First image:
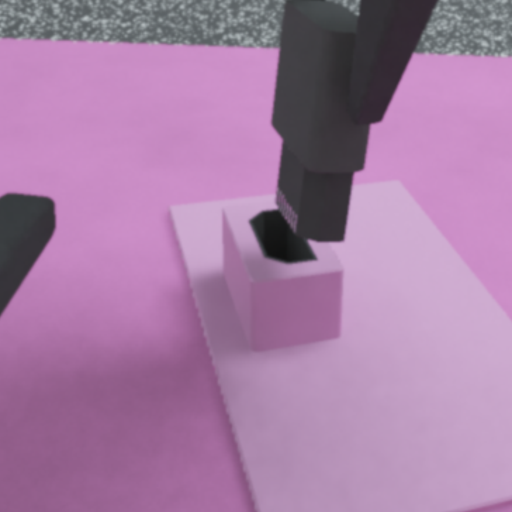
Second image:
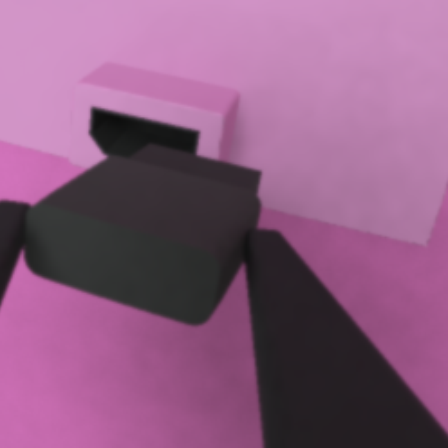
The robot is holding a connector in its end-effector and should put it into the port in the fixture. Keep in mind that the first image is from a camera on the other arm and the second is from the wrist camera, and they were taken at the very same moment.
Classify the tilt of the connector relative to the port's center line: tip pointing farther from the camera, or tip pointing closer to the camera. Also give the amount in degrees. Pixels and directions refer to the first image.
Closer, 5.4°

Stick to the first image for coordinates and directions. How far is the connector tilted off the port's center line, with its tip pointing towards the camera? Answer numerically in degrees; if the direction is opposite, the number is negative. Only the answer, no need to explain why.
5.4

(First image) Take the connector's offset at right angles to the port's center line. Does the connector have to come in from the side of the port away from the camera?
No

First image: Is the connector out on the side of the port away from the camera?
No

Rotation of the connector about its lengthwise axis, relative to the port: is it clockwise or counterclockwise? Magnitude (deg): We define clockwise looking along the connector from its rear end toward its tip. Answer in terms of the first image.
Counterclockwise, 1.1°
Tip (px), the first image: (305, 219)
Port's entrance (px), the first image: (279, 235)
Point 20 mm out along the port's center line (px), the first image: (280, 153)
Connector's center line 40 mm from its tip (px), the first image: (330, 23)
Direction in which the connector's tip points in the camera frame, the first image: [-0.14, 0.94, 0.30]
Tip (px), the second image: (201, 178)
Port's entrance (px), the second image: (141, 141)
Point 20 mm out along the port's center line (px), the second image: (108, 179)
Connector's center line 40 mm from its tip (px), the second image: (120, 259)
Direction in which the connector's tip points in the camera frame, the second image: [0.31, -0.24, 0.92]
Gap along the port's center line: 12.7 mm
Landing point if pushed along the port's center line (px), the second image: (216, 153)
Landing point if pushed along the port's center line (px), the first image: (304, 273)

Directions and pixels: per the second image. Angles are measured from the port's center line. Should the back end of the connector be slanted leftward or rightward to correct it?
It should be slanted rightward.

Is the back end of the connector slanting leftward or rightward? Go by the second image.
It slants leftward.

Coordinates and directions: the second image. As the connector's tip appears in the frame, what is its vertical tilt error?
Tip tilted down

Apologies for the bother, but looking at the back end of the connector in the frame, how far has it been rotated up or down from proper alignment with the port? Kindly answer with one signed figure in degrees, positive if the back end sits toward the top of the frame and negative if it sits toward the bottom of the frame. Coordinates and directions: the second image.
+7.4°
